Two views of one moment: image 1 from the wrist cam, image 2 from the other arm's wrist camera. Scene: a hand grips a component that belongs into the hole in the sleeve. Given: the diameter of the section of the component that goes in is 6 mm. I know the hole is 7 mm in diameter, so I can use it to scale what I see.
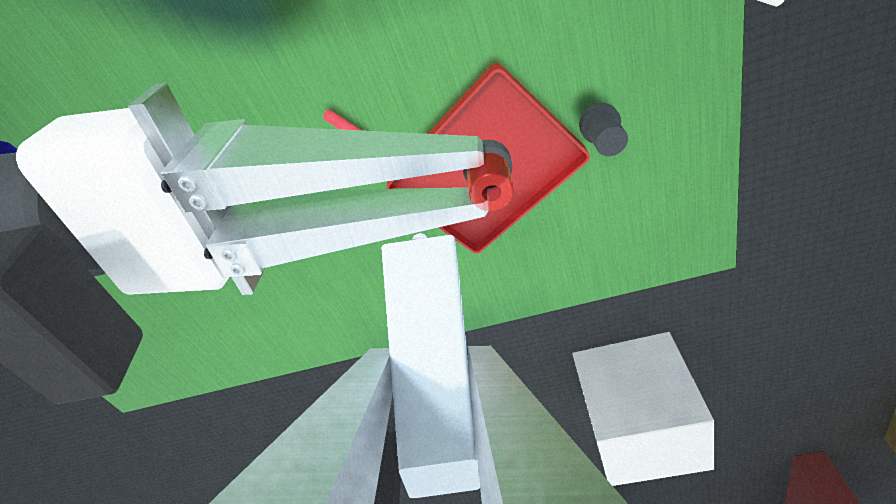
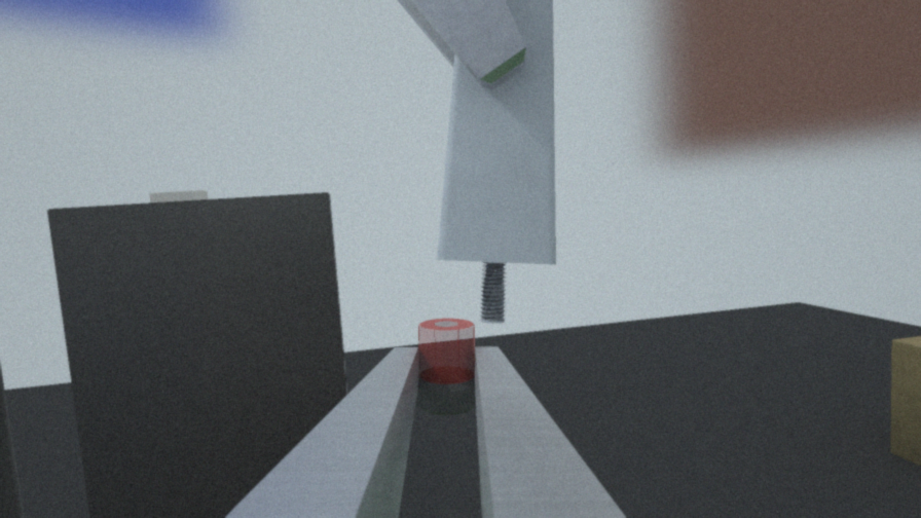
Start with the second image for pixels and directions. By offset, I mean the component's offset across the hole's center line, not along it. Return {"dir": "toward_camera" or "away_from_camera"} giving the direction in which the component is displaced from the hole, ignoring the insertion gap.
{"dir": "toward_camera"}
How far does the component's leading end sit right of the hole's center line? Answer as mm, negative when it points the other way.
11.7
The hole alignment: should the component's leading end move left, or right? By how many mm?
11.7 mm left
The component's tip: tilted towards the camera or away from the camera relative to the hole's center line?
Towards
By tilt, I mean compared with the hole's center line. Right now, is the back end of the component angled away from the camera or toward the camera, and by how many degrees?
Away from the camera, 4 degrees
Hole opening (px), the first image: [491, 193]
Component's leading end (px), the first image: [420, 239]
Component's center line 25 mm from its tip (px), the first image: [424, 288]
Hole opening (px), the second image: [446, 323]
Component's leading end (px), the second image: [492, 321]
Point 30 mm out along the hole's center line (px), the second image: [445, 219]
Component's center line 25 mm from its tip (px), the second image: [496, 213]
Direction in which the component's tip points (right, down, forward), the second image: [-0.04, 1.00, 0.02]
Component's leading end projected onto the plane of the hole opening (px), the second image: [492, 351]
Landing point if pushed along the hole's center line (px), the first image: [420, 227]
